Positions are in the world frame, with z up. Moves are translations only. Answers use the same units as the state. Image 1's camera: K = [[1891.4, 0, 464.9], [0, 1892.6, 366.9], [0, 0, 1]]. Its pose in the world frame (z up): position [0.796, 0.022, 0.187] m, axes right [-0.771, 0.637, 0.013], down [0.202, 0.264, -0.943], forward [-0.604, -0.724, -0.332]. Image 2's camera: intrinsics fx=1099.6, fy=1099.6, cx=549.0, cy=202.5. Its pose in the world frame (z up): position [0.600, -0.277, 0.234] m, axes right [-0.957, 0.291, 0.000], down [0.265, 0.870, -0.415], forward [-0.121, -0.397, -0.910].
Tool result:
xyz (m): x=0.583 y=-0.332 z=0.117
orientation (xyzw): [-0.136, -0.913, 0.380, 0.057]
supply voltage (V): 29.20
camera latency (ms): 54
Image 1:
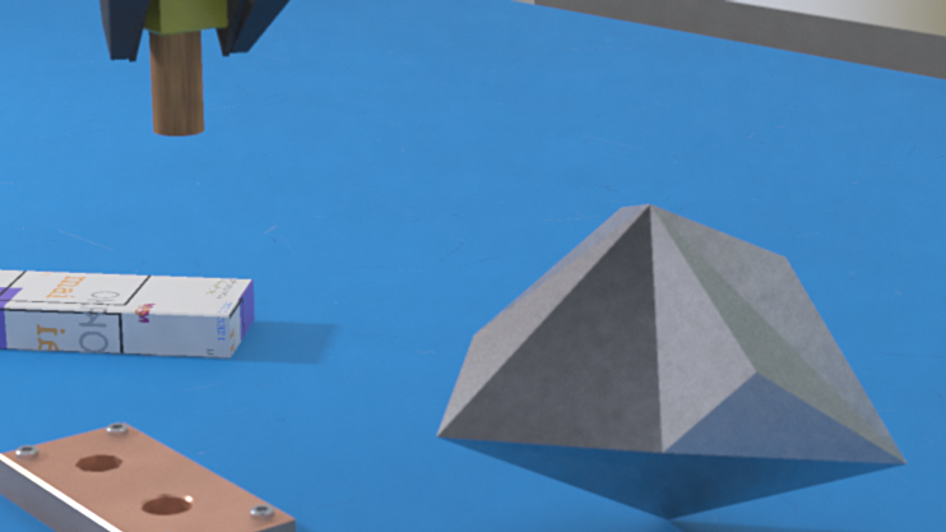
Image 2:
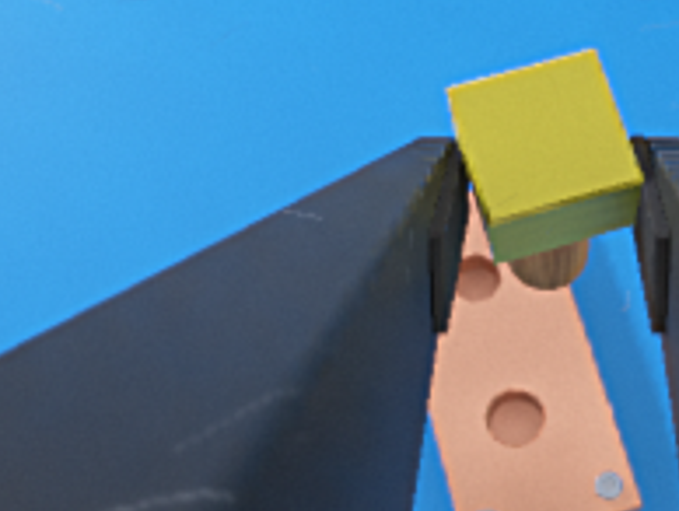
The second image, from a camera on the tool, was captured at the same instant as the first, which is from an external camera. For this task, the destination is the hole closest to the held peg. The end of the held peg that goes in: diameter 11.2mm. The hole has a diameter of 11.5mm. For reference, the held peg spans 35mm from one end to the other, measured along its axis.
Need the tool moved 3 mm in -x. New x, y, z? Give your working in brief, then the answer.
Now at x=0.583 y=-0.332 z=0.117
Move by x=-0.003 y=0.000 z=0.000
x: 0.583 - 0.003 = 0.580
y: -0.332 + 0.000 = -0.332
z: 0.117 + 0.000 = 0.117
Answer: x=0.580 y=-0.332 z=0.117
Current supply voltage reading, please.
29.20 V
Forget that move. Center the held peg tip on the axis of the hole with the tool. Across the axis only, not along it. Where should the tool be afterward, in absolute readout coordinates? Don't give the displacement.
x=0.590 y=-0.333 z=0.117
